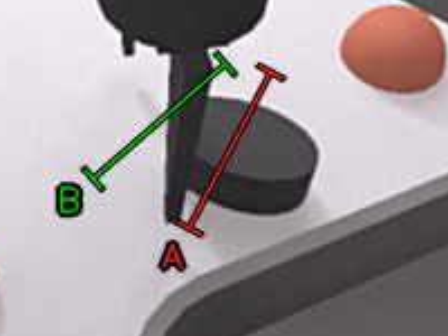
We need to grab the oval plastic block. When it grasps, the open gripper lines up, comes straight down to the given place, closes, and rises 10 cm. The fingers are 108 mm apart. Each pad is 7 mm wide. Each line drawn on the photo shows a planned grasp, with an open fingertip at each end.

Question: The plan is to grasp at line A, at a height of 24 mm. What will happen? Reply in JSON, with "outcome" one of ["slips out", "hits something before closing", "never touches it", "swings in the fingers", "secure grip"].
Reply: {"outcome": "secure grip"}
